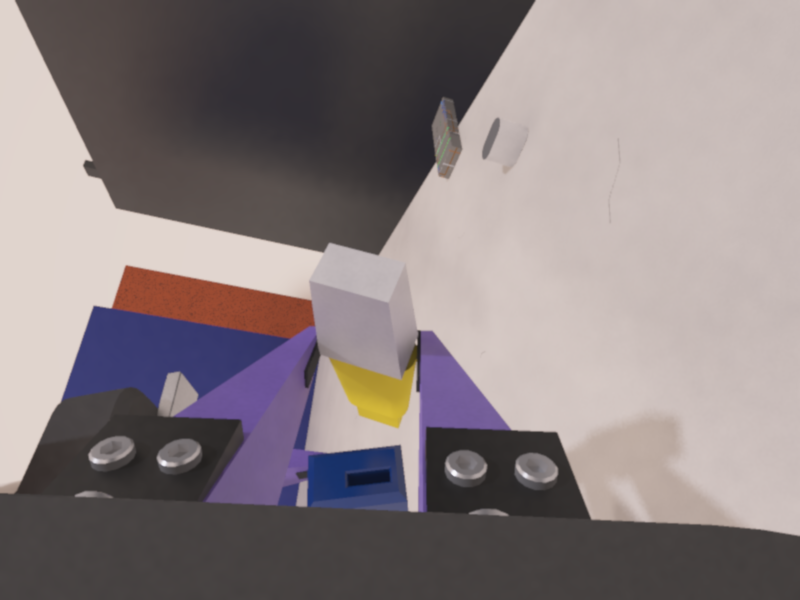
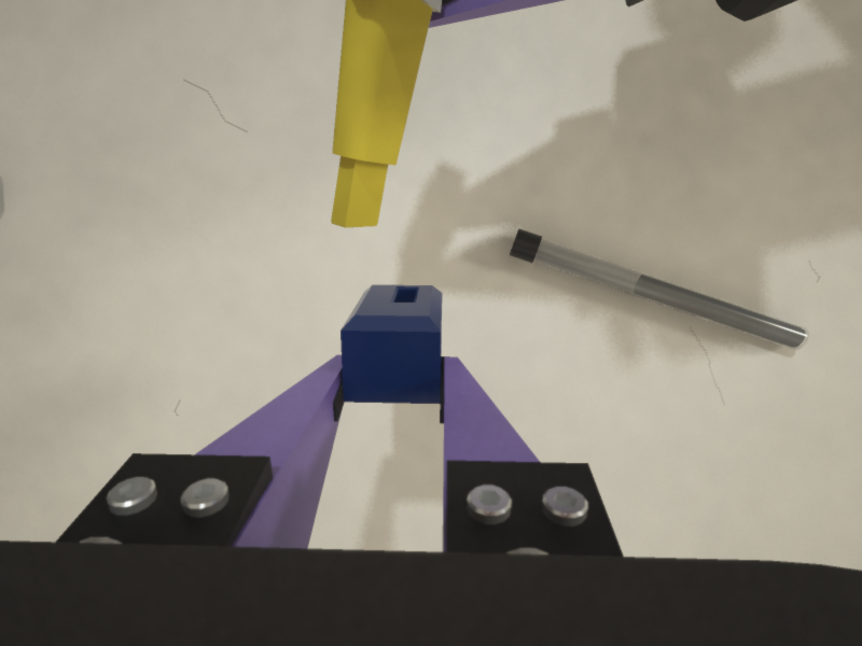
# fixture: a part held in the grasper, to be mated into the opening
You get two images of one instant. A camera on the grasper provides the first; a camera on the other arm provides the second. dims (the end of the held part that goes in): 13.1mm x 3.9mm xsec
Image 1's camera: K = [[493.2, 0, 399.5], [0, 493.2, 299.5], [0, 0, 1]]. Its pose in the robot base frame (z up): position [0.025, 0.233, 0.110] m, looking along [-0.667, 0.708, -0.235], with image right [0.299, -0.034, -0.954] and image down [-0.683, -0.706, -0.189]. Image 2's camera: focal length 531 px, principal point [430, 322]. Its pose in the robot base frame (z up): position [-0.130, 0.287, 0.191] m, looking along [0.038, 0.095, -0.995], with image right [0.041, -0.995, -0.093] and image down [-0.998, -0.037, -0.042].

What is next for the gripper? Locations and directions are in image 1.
Swing the part's rear end 11.4° to the far side, pivoting on its tip. Roll it 25.6° counterclockwise, as seen from its rear end. Shift the part 6.5 mm left and 11.5 mm to the near side. Then push it straight in.

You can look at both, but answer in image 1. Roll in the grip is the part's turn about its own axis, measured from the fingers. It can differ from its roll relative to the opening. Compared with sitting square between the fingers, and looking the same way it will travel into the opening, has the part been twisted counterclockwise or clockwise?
clockwise

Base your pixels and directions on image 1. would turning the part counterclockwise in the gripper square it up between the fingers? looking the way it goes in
yes
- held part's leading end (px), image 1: [380, 416]
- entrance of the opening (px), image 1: [368, 476]
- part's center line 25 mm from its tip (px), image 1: [375, 383]
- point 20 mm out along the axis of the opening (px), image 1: [362, 445]
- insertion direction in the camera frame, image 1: [0.04, 0.71, 0.71]
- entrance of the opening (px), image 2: [405, 294]
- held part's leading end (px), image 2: [354, 225]
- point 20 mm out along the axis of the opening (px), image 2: [404, 203]
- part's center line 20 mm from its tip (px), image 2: [369, 133]
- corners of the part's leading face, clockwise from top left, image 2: [331, 223], [363, 222], [376, 226], [345, 227]
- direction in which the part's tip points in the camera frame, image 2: [-0.21, 0.93, 0.31]
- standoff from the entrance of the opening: 14.6 mm
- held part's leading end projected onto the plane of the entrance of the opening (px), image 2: [357, 287]
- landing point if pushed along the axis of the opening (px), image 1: [383, 440]

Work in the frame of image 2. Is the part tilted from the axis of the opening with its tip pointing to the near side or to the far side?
far side

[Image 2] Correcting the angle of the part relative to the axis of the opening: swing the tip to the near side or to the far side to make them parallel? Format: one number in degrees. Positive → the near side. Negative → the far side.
2.1
